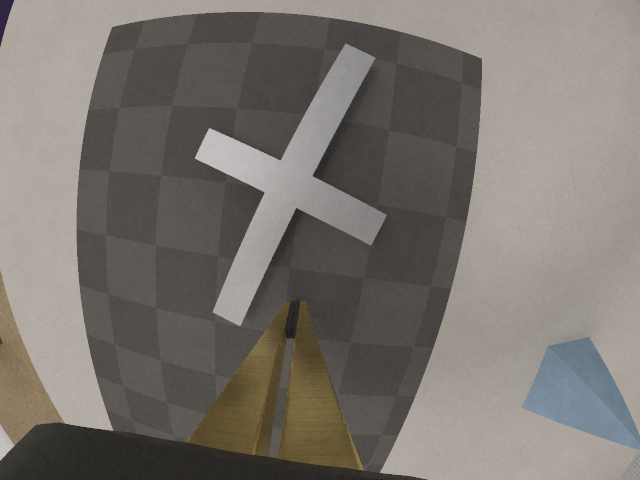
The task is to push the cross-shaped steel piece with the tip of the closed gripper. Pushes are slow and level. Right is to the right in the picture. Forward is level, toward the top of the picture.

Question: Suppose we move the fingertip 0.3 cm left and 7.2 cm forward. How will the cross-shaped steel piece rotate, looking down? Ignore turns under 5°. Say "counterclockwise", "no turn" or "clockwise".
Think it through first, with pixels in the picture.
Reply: The push goes from (296, 305) to (287, 151).
In the picture, it goes mostly up.
The center of mass is at (289, 184).
The push's line passes through the center of mass.
Pushing up, through the center of mass, slides it with almost no turn.
Answer: no turn

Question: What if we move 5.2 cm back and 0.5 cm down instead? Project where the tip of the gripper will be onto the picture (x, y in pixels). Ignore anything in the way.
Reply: (299, 383)
